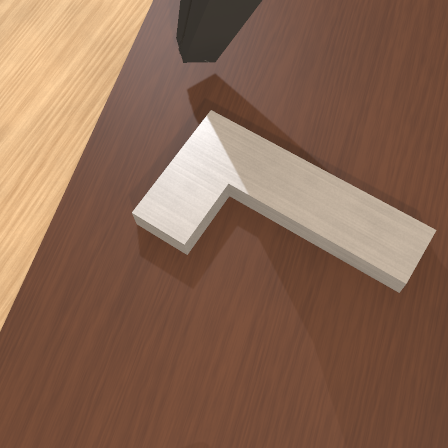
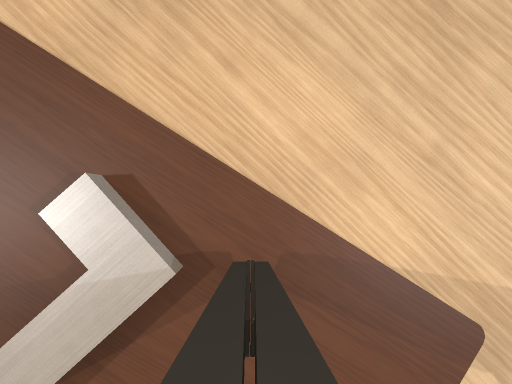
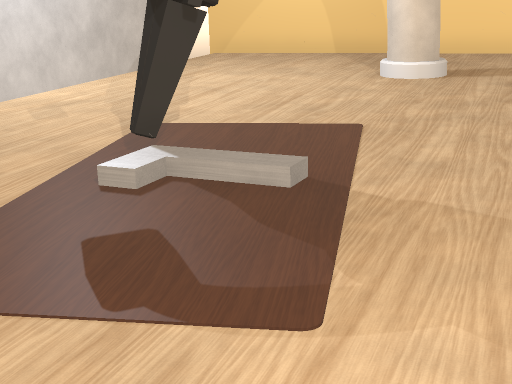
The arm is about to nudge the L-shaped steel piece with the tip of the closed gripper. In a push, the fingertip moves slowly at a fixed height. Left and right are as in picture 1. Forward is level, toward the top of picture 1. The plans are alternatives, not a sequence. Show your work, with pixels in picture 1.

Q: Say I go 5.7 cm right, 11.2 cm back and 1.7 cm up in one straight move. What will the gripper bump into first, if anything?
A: Path of the gripper's tip: (194, 52) to (322, 237)
Height above the table: 1.4 cm to 3.2 cm
Nothing is in the way.
Answer: Nothing

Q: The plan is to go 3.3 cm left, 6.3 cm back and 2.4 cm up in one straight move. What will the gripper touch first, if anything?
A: Path of the gripper's tip: (194, 52) to (113, 133)
Height above the table: 1.4 cm to 3.9 cm
Nothing is in the way.
Answer: Nothing

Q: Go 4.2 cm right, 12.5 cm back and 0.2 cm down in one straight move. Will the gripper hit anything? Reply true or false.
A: Path of the gripper's tip: (194, 52) to (286, 282)
Height above the table: 1.4 cm to 1.2 cm
After 3.4 cm, a finger hits the L-shaped steel piece at (221, 115).
Answer: true

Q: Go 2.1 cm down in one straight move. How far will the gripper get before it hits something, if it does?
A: Path of the gripper's tip: (194, 52) to (198, 77)
Height above the table: 1.4 cm to -0.7 cm
After 1.3 cm, a finger hits the table at (212, 69).
Answer: About 1.3 cm

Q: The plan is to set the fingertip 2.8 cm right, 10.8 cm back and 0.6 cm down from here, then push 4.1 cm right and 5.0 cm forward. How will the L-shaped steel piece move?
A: Center of mass: (273, 198)
Path: (253, 250) to (337, 153)
Looking along the push, its line passes 1.0 cm right of the center of mass.
Pushing on the right turns it counterclockwise.
Answer: It slides, and turns counterclockwise by about 40° (seen from above).
